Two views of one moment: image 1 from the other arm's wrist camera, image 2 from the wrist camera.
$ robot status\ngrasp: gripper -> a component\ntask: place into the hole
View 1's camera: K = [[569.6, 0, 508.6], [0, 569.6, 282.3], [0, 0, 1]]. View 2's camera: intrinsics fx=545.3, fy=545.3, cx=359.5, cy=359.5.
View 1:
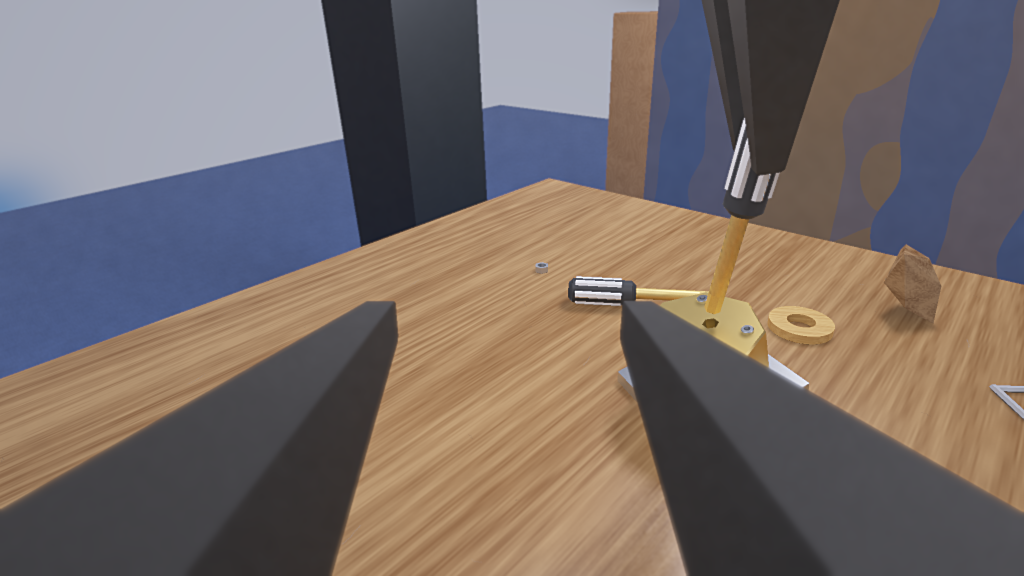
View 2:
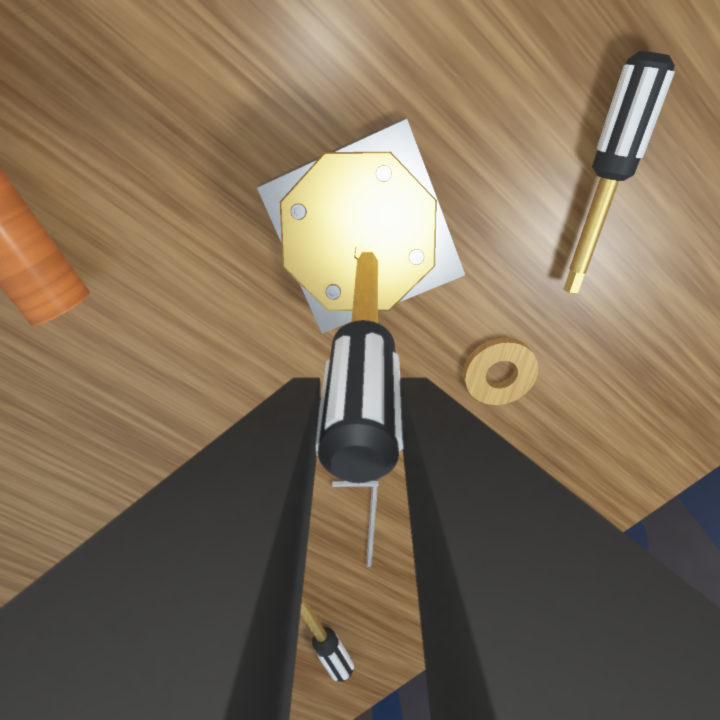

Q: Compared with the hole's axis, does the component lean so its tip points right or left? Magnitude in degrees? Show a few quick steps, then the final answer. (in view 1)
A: Tip at [711, 310]
50 mm back along its center line: [740, 216]
If it were straight, that would be at [698, 221]
The difference has a component of 42.9 px right
At about 2.46 px/mm, that's 42.9 / 2.46 = 17.4 mm
Its back end leans asin(17.4 / 50) = 20° that way, so its tip points left
So: left, 20°
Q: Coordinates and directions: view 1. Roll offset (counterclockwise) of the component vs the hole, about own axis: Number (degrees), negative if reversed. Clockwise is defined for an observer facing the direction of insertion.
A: -23
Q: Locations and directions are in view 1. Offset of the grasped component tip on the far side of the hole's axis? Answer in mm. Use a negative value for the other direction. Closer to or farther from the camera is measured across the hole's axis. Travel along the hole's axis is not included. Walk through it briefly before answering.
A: Tip at [711, 310], hole at [710, 323]
Gap along the axis ≈ 6.4 mm
Pushed straight in, it lands at [713, 320]
Its miss has a component of 2.4 px farther from the camera
Scale that way ≈ 1.33 px/mm
Offset = 2.4 / 1.33 = 1.8 mm
So: +1.8
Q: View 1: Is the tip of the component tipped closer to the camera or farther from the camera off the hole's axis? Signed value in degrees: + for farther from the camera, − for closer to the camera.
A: -5
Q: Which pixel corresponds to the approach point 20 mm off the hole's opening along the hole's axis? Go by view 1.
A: [705, 290]
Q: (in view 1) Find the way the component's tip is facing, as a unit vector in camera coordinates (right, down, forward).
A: [-0.06, 0.84, 0.54]
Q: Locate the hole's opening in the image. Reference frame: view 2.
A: [364, 253]
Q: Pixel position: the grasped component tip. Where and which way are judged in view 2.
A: [367, 259]
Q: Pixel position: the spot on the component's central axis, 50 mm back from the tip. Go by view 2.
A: [363, 338]
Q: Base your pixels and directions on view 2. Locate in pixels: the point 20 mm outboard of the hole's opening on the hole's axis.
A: [361, 257]
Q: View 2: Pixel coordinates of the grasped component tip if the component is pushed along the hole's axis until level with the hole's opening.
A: [368, 258]
